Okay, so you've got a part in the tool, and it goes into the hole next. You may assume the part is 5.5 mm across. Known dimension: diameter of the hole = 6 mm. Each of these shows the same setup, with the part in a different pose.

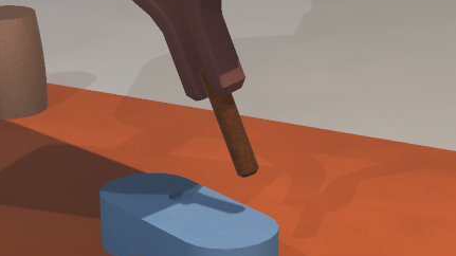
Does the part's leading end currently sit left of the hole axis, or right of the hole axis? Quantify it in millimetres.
right, 17.0 mm
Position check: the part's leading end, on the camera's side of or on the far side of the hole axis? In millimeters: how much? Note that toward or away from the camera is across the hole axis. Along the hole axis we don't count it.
camera's side, 14.2 mm
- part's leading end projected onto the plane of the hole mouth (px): (250, 216)

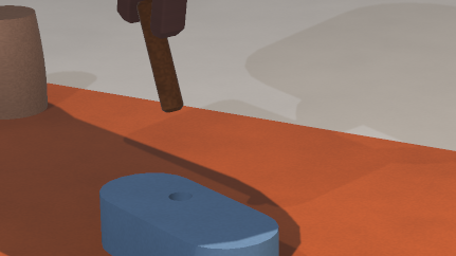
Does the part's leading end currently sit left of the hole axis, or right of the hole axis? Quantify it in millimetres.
left, 1.1 mm
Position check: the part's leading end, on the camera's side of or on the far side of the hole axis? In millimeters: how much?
camera's side, 2.2 mm
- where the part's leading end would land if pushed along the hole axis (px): (176, 199)

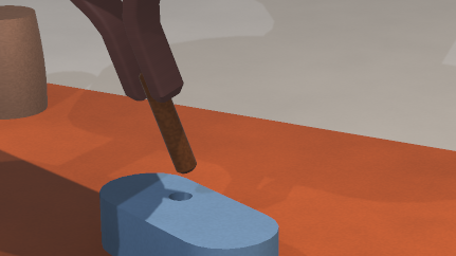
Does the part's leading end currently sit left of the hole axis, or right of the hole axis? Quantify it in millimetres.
right, 2.0 mm
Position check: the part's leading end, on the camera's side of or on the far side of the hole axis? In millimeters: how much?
camera's side, 2.6 mm
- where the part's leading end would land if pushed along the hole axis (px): (188, 199)

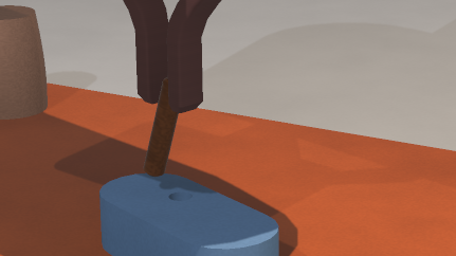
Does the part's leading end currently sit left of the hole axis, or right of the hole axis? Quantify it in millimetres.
left, 6.5 mm
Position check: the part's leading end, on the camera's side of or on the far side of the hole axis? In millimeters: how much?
far side, 3.6 mm
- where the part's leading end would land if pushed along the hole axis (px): (154, 192)

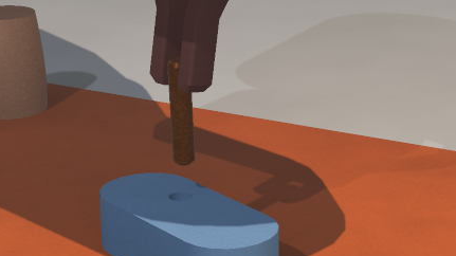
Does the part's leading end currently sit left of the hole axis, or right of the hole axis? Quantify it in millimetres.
right, 1.2 mm
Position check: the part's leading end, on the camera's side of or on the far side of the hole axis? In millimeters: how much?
far side, 0.3 mm
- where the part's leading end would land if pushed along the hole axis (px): (185, 195)

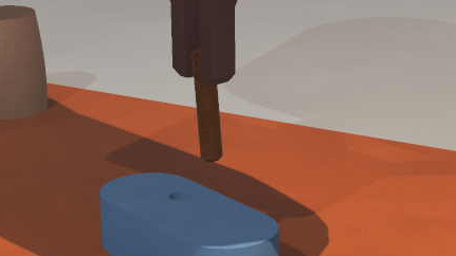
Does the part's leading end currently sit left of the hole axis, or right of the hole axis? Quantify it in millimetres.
right, 8.0 mm
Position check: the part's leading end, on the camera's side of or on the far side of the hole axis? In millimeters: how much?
camera's side, 5.0 mm
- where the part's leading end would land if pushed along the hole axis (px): (212, 202)

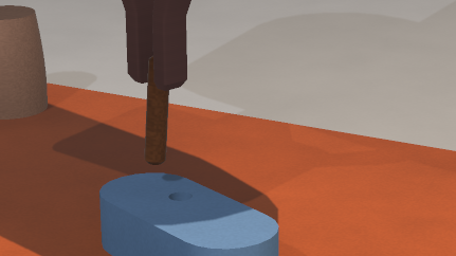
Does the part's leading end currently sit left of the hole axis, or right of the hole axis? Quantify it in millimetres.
left, 6.1 mm
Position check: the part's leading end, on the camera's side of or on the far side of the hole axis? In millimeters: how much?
far side, 7.7 mm
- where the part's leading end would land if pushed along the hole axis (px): (155, 186)
